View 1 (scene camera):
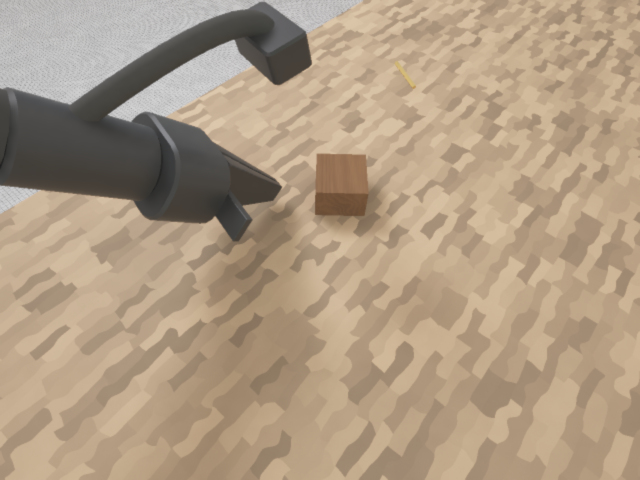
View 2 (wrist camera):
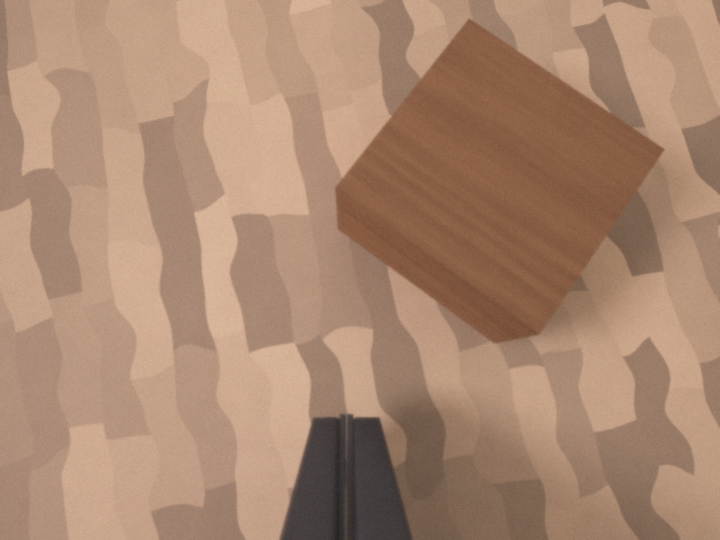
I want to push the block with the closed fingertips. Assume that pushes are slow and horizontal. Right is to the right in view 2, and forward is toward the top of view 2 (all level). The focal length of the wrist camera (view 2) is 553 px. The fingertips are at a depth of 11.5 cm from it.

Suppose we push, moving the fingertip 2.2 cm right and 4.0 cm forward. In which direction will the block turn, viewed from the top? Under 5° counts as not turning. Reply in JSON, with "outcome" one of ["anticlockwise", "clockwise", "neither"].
{"outcome": "neither"}

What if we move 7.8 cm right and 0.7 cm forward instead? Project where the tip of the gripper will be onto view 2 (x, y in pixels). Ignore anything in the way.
(709, 402)
